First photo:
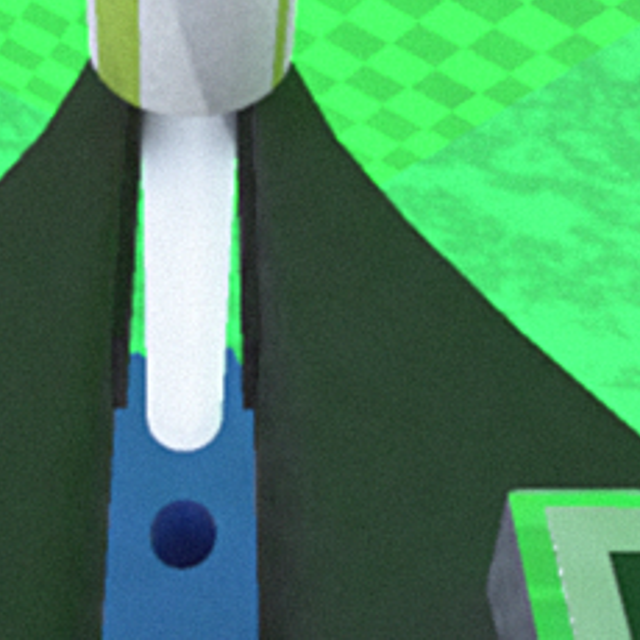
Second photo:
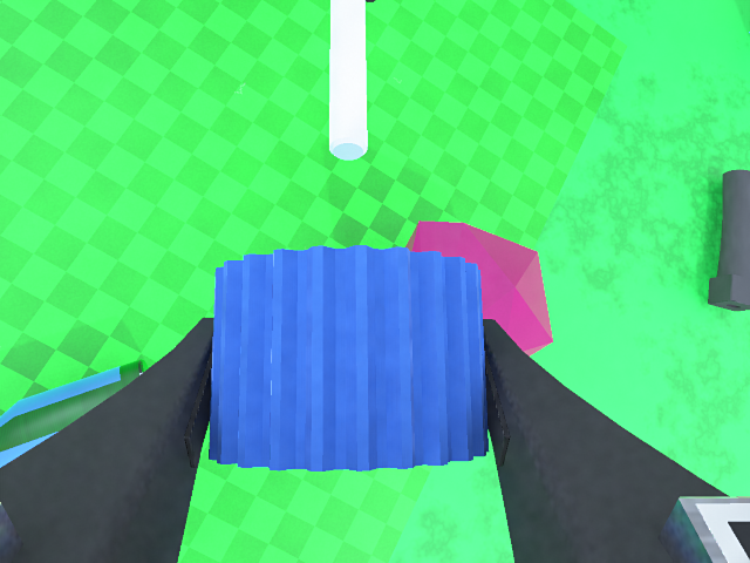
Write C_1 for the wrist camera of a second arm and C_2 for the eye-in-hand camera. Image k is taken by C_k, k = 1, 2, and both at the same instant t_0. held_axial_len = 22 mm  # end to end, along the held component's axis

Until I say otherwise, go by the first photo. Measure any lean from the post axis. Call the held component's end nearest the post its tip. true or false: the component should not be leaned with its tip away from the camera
false
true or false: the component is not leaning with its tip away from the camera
true
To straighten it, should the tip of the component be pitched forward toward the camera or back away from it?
The tip should be pitched back away from the camera.
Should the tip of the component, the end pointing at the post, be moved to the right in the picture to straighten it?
Yes
